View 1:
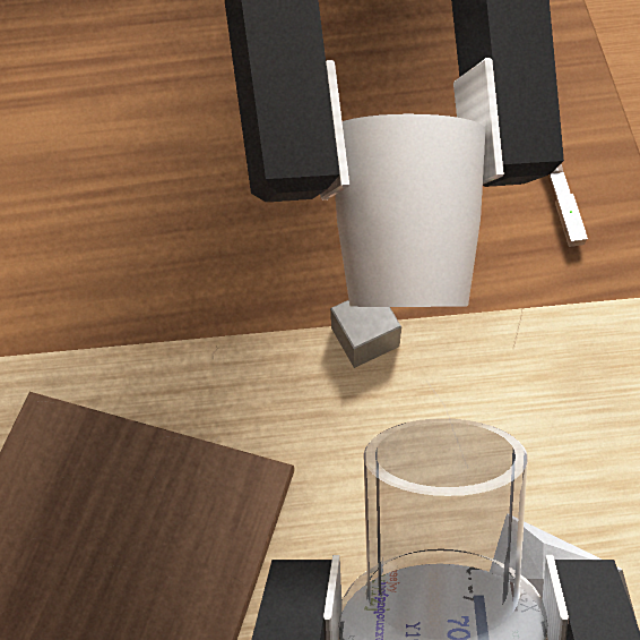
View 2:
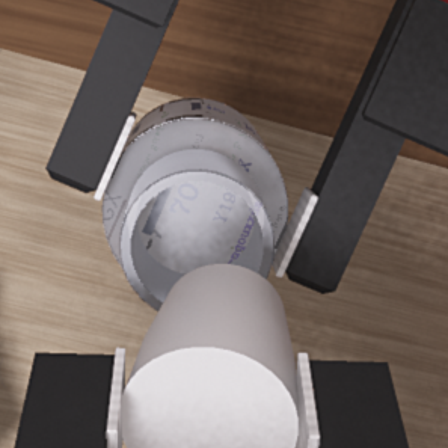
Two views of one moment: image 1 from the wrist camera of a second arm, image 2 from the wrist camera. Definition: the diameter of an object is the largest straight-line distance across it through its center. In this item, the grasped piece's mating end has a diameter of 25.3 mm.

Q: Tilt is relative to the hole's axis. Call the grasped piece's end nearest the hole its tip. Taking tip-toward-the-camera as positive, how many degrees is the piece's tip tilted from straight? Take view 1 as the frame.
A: 17 degrees
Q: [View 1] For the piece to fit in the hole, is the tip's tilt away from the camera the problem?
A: No
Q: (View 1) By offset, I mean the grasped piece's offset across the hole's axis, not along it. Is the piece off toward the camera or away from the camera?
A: away from the camera
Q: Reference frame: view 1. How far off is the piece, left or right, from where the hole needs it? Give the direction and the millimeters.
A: 7 mm left
